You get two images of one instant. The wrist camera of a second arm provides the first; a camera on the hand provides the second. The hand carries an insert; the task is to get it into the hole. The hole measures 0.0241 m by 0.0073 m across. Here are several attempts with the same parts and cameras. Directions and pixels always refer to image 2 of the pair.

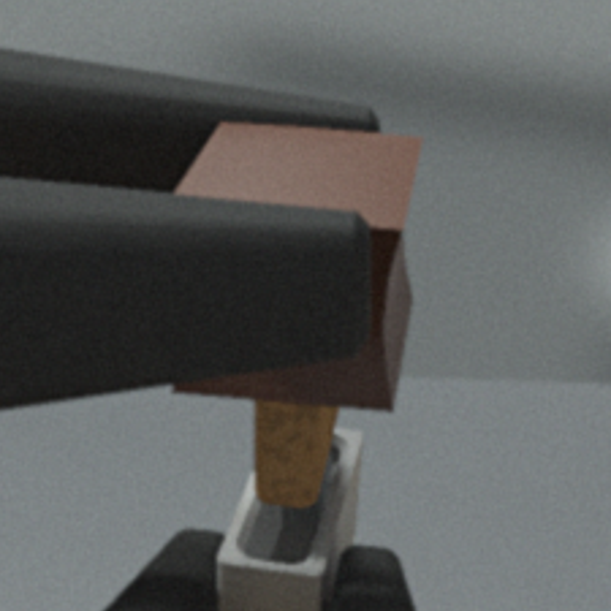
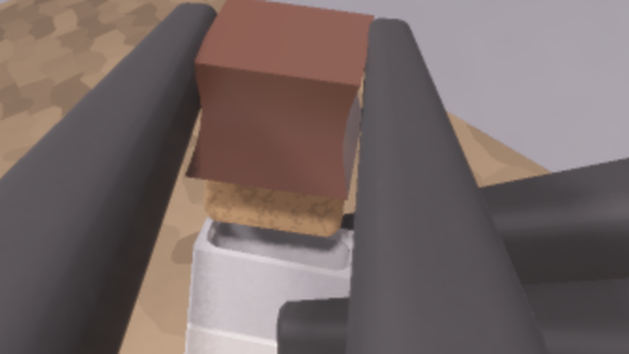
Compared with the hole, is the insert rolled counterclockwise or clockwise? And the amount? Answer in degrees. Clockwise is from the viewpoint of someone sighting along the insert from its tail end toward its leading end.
3 degrees counterclockwise
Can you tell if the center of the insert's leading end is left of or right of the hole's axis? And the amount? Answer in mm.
1.9 mm left

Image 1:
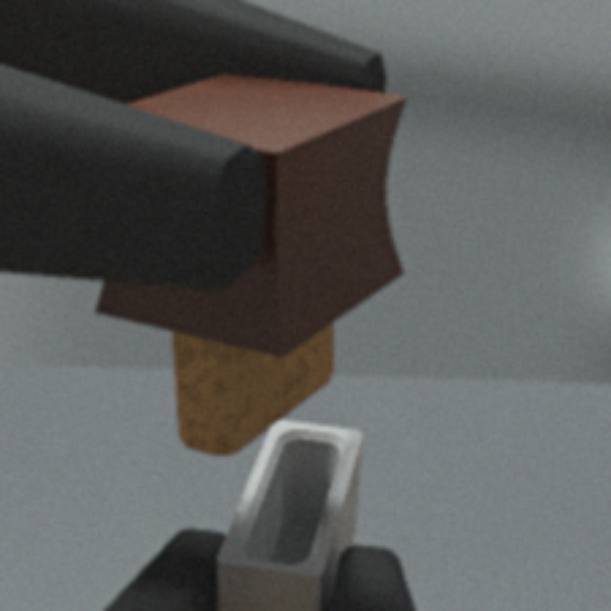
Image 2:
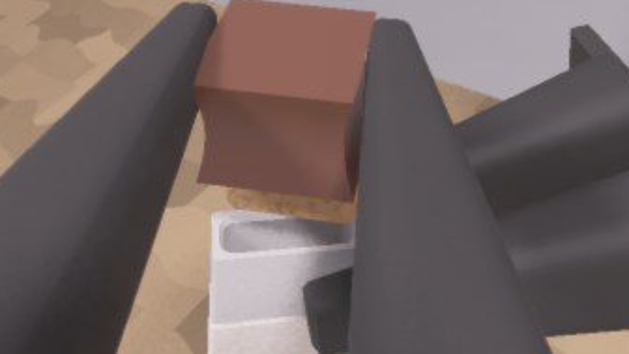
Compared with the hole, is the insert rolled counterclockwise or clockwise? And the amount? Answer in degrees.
20 degrees clockwise
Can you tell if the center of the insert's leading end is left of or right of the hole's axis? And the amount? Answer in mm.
0.6 mm right

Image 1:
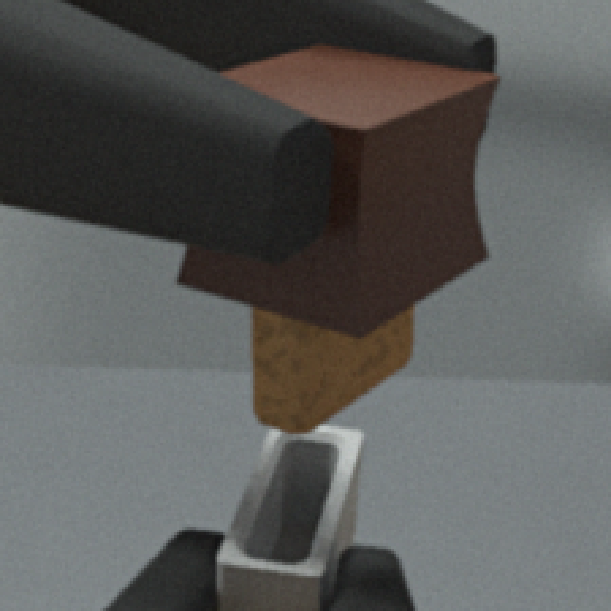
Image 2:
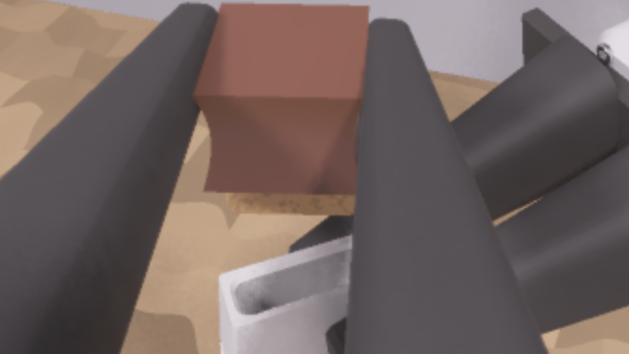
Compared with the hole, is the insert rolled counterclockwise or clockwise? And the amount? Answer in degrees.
24 degrees clockwise
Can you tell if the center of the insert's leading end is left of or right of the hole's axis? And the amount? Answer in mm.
1.7 mm left

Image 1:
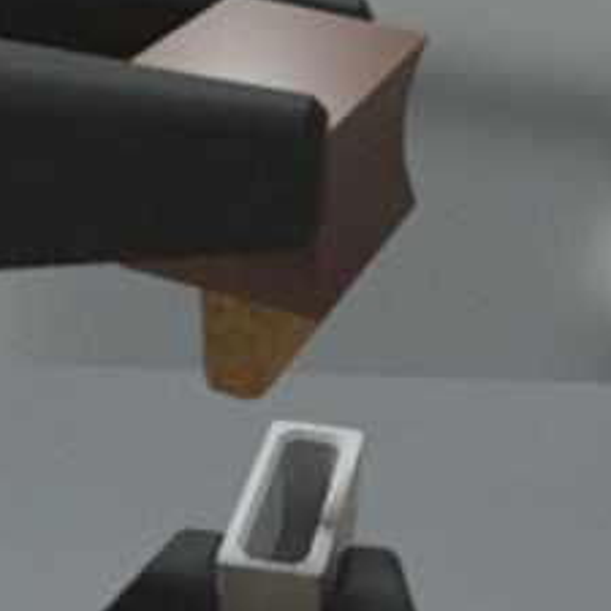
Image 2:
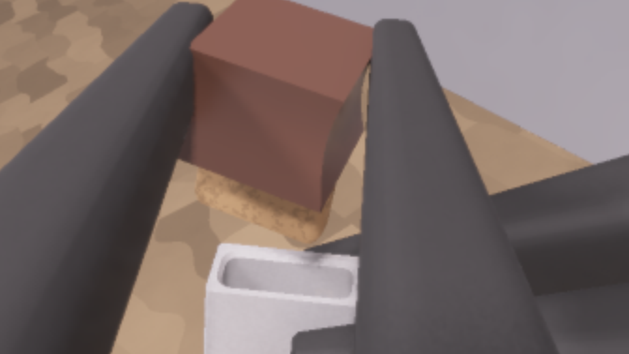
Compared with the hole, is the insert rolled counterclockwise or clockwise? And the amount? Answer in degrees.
13 degrees clockwise
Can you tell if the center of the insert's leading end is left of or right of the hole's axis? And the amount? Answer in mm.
5.7 mm left
